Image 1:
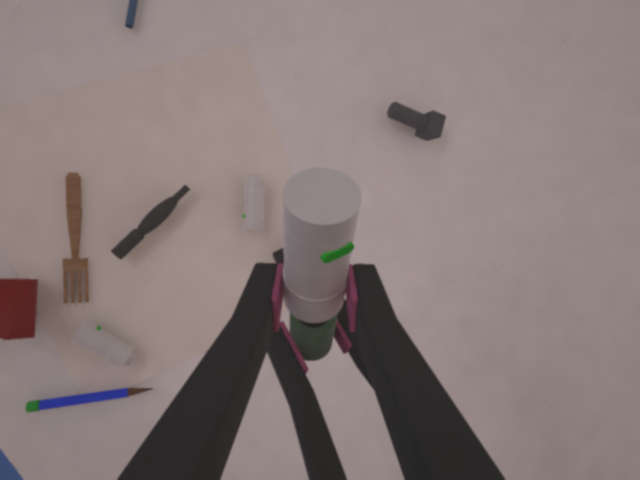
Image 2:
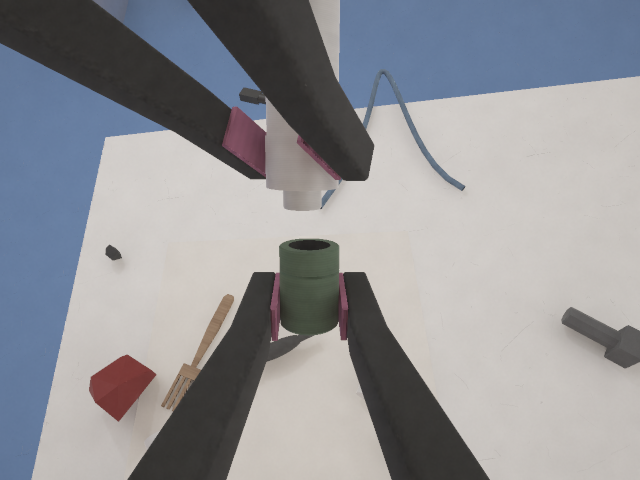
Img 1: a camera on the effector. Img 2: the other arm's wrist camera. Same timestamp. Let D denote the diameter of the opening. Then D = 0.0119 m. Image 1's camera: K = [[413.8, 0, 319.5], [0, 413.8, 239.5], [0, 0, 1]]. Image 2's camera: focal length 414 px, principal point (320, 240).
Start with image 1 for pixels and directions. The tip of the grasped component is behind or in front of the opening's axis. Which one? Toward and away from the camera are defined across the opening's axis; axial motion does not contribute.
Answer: In front
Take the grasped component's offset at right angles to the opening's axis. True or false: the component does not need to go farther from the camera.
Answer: False
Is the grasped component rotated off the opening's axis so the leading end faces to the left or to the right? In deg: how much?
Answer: 0.0 degrees
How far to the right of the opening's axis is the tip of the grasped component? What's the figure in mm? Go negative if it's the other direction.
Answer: 0
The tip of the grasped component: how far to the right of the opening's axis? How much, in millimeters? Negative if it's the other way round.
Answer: 0
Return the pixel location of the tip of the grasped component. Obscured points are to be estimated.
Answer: (313, 304)
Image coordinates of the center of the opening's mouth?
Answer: (313, 312)
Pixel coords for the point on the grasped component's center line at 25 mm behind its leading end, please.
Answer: (316, 260)
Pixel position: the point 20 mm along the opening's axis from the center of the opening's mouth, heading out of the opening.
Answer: (316, 282)
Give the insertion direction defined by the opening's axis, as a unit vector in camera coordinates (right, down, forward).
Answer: [-0.05, 0.62, 0.78]
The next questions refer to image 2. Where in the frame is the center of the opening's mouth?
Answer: (309, 244)
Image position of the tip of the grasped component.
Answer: (302, 207)
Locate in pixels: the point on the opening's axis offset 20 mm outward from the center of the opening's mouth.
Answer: (309, 173)
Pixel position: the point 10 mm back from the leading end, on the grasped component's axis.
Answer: (302, 170)
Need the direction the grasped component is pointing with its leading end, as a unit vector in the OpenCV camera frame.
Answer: [-0.01, 0.97, 0.23]
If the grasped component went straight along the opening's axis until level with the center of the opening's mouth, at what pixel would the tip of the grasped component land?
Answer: (302, 246)
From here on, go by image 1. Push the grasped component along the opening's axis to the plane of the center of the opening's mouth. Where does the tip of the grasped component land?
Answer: (311, 319)
